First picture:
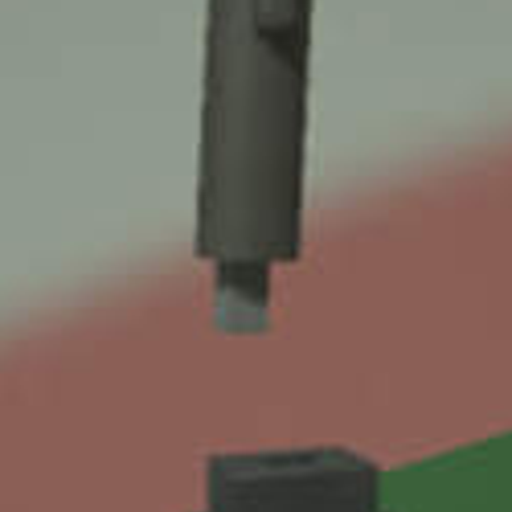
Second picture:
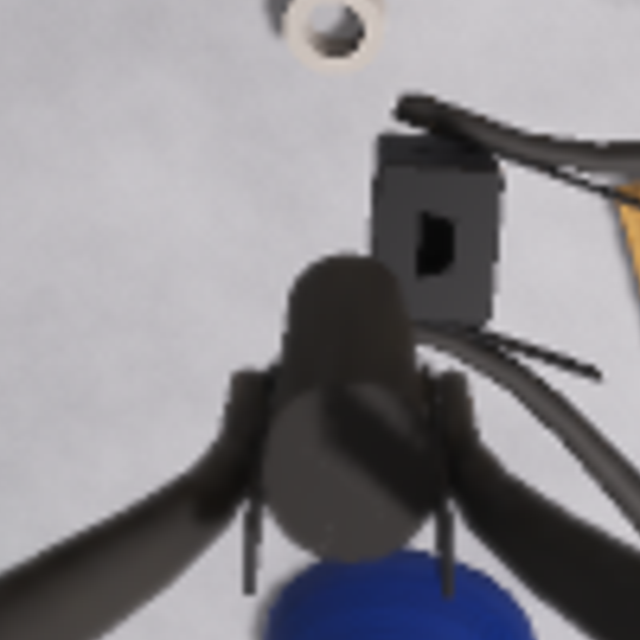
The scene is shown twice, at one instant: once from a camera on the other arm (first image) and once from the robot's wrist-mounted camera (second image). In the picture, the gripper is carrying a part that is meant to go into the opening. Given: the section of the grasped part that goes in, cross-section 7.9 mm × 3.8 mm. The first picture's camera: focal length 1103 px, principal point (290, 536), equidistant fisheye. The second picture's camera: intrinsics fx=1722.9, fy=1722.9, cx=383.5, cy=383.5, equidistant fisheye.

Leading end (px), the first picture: (243, 332)
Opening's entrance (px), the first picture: (290, 460)
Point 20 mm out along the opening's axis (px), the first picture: (287, 310)
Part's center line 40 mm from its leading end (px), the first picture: (257, 51)
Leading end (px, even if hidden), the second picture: (346, 299)
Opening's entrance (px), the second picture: (435, 245)
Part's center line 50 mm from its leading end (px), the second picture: (349, 409)
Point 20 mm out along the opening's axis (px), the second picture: (444, 286)
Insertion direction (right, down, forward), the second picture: [-0.02, -0.31, 0.95]
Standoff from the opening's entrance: 16.5 mm
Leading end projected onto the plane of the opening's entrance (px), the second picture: (347, 265)
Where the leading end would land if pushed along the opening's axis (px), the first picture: (246, 448)
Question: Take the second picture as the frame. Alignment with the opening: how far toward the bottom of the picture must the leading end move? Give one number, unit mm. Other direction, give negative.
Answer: -2.5
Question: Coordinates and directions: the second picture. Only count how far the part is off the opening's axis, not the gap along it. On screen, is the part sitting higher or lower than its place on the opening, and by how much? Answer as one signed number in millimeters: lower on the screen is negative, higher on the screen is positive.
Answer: -2.5 mm
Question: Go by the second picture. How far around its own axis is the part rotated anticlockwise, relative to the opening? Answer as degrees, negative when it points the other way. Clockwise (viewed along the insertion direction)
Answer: +3
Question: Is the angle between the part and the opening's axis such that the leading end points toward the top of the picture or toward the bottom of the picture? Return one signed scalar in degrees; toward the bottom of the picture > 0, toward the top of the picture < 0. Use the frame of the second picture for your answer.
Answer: +4
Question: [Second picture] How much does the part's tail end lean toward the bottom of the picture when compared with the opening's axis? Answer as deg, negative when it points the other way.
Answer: -4
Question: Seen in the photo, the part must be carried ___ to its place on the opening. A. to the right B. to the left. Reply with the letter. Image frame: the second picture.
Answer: A
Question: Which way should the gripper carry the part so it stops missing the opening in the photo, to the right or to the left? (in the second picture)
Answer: It should carry it to the right.
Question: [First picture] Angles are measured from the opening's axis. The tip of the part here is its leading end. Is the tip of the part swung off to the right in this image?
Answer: No.
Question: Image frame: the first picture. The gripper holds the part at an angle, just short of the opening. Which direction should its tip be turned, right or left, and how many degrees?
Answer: Right, 4 degrees
